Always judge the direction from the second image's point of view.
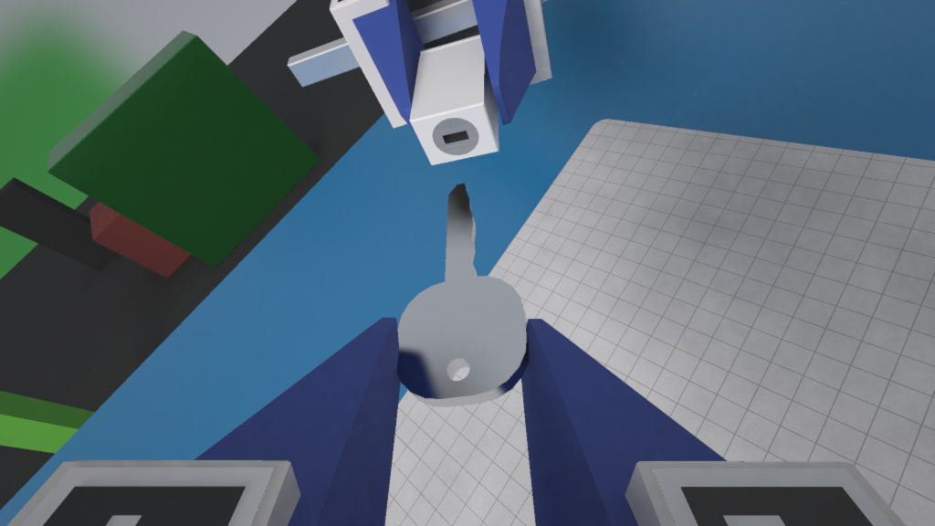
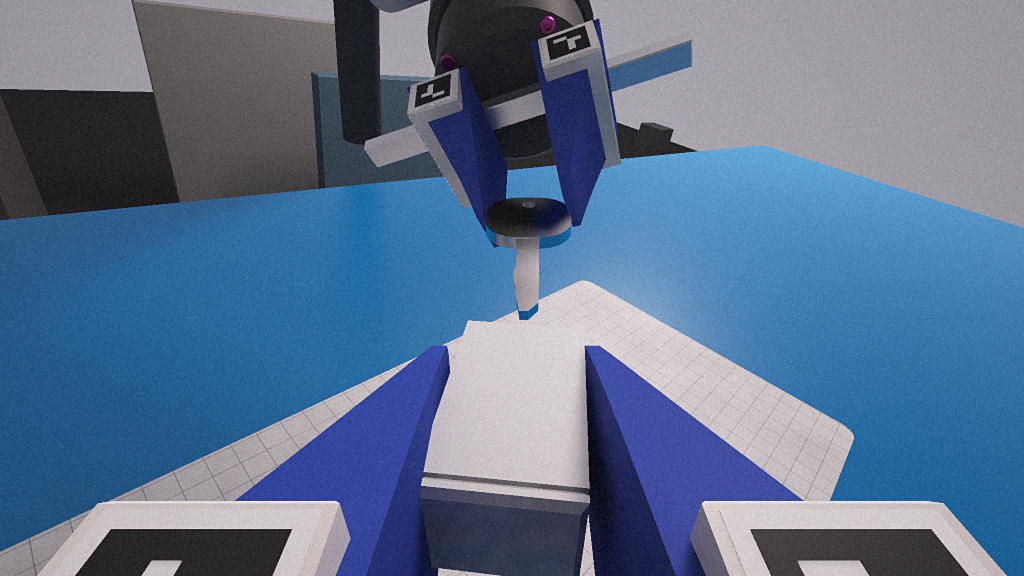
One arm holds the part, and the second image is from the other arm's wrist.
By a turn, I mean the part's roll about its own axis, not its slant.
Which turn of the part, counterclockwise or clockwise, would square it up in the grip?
Counterclockwise

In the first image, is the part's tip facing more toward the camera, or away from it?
Away
